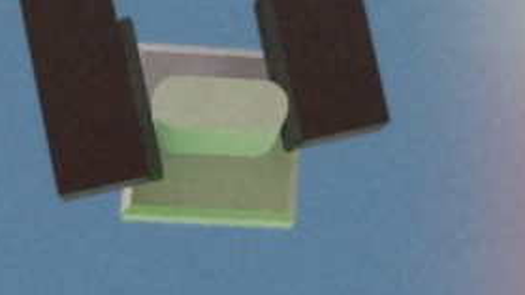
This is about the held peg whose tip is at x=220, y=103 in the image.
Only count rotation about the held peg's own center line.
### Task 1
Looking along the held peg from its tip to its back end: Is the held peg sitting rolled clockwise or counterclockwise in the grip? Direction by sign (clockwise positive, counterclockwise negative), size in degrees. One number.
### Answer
+15.8

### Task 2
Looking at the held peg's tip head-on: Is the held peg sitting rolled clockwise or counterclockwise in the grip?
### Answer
clockwise
